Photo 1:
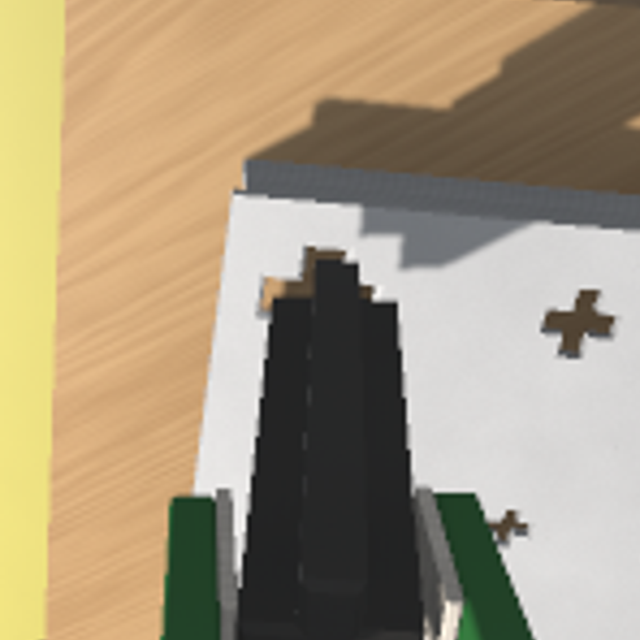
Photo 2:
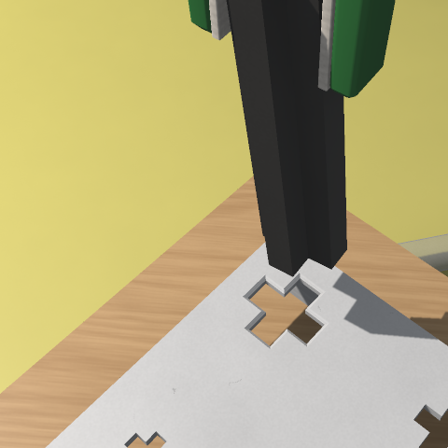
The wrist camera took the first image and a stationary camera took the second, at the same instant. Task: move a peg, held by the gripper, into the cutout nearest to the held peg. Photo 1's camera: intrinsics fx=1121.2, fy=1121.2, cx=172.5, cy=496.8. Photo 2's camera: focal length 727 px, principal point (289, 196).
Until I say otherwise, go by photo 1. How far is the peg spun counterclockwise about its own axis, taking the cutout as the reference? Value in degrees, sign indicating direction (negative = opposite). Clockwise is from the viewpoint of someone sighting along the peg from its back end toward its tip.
6
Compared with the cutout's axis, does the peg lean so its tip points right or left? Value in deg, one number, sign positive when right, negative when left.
6
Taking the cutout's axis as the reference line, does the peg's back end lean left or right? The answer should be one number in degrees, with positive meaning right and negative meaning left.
-6
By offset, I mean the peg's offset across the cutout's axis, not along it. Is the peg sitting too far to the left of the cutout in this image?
No
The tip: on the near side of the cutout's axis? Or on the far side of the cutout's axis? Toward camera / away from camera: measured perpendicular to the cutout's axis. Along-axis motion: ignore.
Near side
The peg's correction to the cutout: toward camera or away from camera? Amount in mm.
Away from camera, 9 mm.
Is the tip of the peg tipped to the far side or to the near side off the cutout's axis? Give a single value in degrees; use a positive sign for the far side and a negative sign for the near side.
3
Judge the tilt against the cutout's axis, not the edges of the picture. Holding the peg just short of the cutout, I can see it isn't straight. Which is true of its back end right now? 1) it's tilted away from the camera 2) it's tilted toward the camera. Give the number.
2
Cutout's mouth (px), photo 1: (318, 302)
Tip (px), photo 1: (332, 314)
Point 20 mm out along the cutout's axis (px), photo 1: (328, 350)
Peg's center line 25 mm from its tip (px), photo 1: (331, 381)
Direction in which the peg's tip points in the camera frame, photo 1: [0.12, -0.59, 0.80]
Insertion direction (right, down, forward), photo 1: [0.01, -0.61, 0.79]
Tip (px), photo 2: (304, 245)
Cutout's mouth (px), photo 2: (285, 309)
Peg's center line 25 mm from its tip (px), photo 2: (299, 184)
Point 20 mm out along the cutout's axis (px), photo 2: (286, 274)
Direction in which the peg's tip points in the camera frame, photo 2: [0.07, 0.68, 0.73]
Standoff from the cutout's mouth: 23 mm
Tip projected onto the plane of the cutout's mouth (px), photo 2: (302, 287)
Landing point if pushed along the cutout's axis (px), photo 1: (320, 261)
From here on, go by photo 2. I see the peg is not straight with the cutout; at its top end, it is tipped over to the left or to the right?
It is tipped to the left.
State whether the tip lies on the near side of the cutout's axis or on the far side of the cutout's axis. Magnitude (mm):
8 mm to the far side
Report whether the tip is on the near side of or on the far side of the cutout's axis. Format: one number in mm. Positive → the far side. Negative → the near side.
8
